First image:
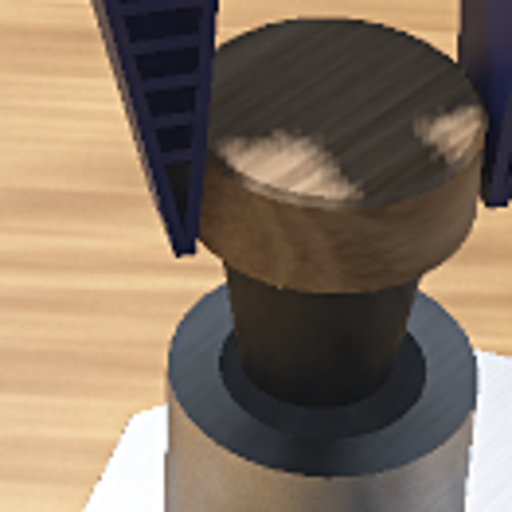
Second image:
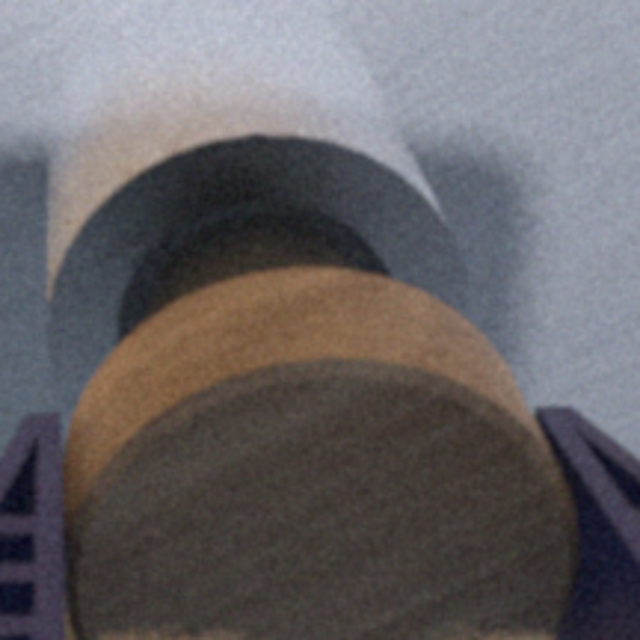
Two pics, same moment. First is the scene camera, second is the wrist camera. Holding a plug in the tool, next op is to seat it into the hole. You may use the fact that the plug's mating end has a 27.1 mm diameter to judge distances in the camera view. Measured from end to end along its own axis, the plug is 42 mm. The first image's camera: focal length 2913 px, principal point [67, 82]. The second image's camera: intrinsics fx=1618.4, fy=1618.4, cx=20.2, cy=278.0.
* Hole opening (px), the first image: [322, 365]
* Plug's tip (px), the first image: [316, 354]
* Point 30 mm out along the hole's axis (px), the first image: [334, 192]
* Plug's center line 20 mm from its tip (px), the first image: [324, 240]
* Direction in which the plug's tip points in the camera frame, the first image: [0.00, 0.79, 0.62]
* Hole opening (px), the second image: [257, 329]
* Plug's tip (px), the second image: [255, 310]
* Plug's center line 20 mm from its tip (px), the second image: [282, 422]
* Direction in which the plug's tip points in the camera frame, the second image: [0.02, -0.46, 0.89]
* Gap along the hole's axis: 0.2 mm
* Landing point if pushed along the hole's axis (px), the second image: [255, 310]
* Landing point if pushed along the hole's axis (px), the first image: [316, 355]
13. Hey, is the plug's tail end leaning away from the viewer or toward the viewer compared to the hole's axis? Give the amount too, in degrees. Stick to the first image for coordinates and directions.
0 degrees
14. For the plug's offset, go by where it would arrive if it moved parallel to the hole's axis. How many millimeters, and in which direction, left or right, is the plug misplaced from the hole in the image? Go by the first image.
0.9 mm, left
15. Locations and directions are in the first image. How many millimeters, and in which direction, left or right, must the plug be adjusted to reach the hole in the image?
0.9 mm, right
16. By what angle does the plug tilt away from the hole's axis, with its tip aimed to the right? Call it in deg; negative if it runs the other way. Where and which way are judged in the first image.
0
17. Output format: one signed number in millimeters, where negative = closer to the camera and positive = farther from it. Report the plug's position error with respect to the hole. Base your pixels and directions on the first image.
2.0
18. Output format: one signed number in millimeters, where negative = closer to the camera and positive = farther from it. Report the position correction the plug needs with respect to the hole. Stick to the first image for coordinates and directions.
-2.0
